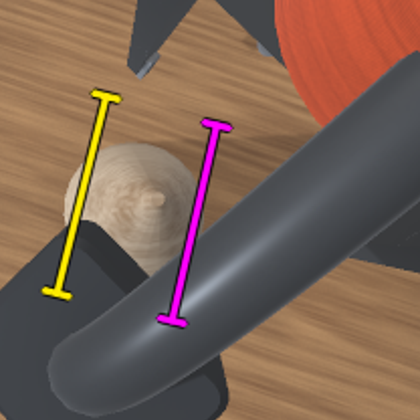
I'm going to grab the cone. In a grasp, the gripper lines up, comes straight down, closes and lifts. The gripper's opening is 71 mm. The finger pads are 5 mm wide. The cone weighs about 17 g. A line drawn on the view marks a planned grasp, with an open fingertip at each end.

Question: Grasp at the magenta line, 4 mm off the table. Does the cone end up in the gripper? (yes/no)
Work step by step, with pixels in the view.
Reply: Open fingertips: (172, 320) and (216, 125)
Way in: clear.
The fingers overlap it by 8 mm from their tips.
They only catch its edge, so the first finger pushes it aside.
Answer: no
